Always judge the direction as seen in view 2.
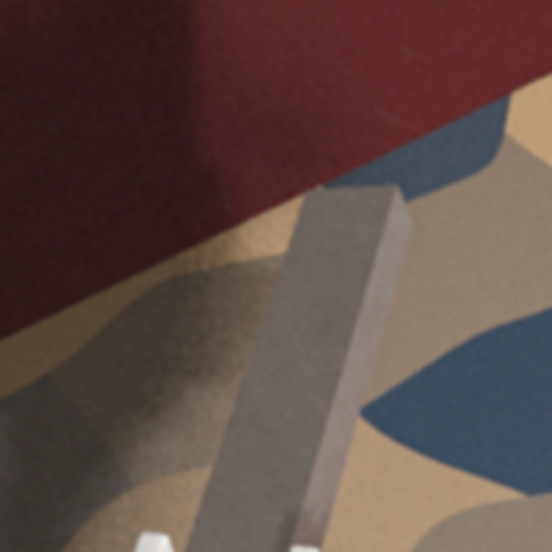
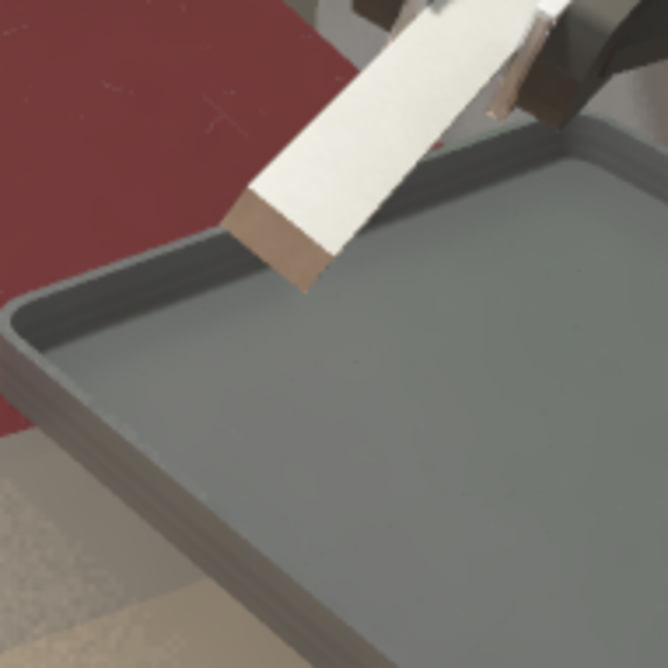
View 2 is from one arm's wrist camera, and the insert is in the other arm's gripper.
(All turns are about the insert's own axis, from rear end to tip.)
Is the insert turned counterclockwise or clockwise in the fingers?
clockwise
